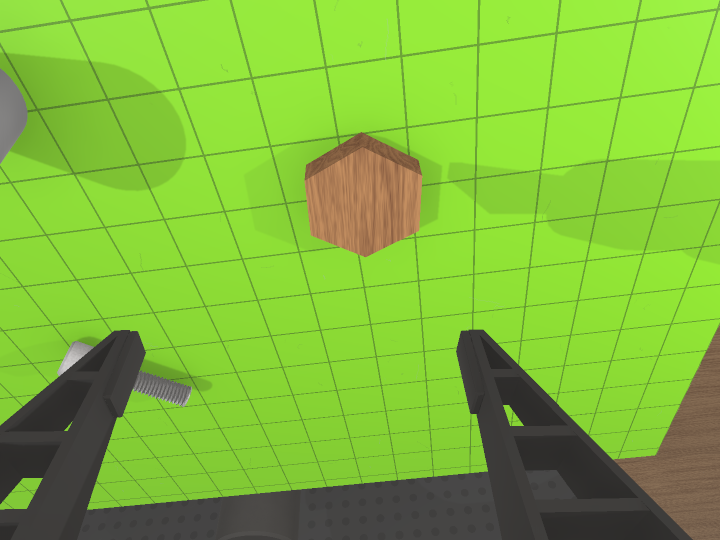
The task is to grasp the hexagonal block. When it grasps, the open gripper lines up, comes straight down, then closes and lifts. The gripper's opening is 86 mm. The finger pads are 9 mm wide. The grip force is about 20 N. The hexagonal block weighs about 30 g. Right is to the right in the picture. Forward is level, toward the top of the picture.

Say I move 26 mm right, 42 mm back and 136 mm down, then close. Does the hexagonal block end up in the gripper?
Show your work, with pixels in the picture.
Open fingertips: (290, 198) and (451, 199)
Their height above the table: 10 mm
Way in: clear.
The fingers overlap it by 6 mm from their tips.
Width at the pads: 59 mm
Once gripped, the pads press on it head-on.
Weight: about 30 g
Center of mass: (363, 198), 1 mm horizontally from the middle of where it's gripped
The pads can hold that.
Answer: Yes.

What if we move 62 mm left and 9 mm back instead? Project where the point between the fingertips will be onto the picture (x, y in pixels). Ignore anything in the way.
(84, 366)

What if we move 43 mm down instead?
(309, 245)

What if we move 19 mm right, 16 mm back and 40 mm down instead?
(365, 284)

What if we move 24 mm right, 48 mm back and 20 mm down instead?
(381, 384)
